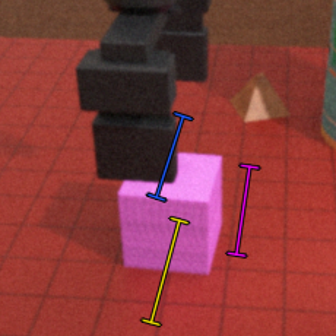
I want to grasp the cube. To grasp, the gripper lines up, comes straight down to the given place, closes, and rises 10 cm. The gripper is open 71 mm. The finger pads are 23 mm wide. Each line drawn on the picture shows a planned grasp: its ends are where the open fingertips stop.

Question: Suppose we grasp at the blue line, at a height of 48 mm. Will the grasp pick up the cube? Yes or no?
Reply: No
